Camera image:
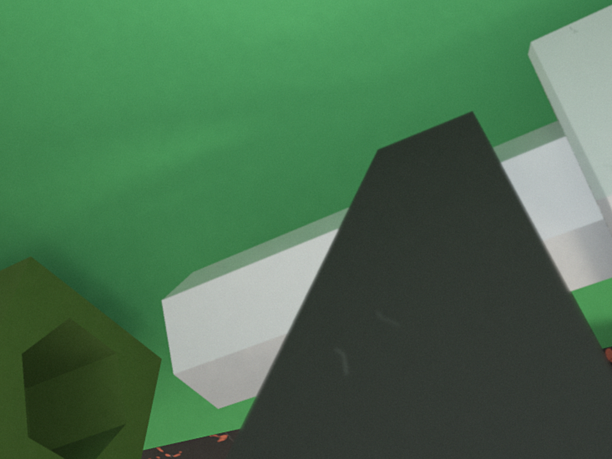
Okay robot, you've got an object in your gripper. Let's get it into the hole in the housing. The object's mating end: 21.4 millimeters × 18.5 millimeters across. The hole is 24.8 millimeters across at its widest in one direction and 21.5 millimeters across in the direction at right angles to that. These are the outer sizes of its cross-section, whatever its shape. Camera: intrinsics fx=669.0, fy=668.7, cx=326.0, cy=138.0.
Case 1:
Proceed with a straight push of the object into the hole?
Yes. It's lined up and straight, so guide it straight in.
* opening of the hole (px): (77, 390)
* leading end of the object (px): (205, 337)
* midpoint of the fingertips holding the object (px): (474, 210)
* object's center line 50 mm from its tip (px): (508, 223)
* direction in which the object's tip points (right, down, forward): [-0.87, 0.40, 0.30]
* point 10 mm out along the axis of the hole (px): (123, 373)
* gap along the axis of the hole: 26.3 mm
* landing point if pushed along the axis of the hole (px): (78, 385)
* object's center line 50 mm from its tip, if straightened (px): (508, 222)
